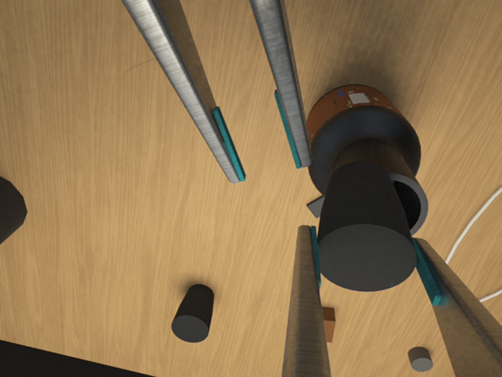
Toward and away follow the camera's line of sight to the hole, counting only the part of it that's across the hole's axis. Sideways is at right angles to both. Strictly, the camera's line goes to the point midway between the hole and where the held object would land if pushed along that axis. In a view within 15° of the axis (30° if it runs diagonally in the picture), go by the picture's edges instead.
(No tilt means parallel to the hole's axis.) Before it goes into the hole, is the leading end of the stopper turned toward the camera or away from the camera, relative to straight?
toward
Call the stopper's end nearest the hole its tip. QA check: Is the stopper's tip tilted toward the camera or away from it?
The tip is tilted 7° toward the camera.
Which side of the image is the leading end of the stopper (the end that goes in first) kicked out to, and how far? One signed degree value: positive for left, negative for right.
-9°
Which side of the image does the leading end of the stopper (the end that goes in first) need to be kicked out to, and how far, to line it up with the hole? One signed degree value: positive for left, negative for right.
9°
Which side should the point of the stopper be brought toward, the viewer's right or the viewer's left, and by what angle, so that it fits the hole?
The viewer's left, 9°
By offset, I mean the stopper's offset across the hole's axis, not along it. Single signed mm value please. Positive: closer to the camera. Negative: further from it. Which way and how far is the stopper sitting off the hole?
19
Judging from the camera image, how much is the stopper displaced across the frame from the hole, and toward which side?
6 mm toward the left
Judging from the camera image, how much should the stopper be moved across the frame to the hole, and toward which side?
6 mm toward the right
